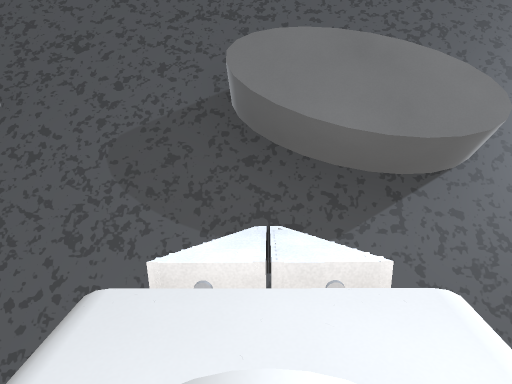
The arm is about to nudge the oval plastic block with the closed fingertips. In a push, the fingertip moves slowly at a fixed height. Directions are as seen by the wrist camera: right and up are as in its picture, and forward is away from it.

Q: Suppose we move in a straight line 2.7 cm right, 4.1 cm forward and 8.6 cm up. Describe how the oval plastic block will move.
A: It slides, and turns clockwise by about 25° (seen from above).

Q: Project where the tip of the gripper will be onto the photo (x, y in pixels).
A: (314, 68)

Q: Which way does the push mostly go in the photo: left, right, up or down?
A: up

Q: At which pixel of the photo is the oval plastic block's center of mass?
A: (352, 99)

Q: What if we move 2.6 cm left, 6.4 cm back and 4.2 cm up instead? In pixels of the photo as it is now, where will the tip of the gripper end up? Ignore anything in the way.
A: (172, 95)

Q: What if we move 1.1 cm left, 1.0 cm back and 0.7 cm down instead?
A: (243, 252)

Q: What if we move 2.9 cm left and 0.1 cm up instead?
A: (202, 230)
